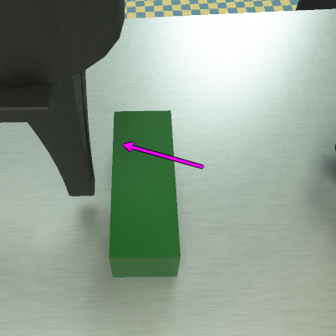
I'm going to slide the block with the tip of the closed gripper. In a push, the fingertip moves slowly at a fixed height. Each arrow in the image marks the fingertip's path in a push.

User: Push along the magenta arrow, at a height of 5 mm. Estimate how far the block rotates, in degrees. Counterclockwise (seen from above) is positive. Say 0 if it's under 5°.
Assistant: 35
